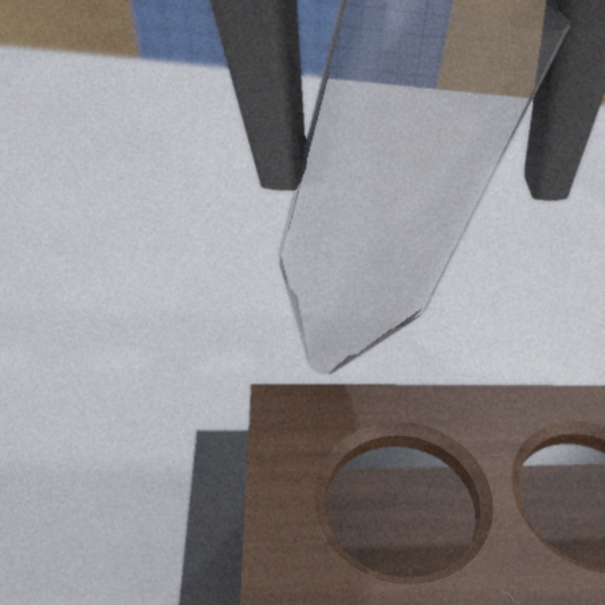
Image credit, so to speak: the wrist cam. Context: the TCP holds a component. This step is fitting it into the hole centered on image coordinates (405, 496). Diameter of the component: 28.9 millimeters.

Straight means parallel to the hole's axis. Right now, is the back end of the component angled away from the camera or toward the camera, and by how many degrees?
Away from the camera, 3 degrees
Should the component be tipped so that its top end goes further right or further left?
left
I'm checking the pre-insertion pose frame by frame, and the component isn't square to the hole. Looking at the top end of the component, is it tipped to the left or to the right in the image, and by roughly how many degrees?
To the right, about 11°
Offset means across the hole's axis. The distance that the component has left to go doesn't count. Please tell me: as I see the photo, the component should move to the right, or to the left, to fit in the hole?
To the right
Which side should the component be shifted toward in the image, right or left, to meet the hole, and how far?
Right, 20.2 mm
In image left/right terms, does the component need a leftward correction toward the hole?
No
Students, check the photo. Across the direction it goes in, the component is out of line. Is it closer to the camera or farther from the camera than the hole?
Farther
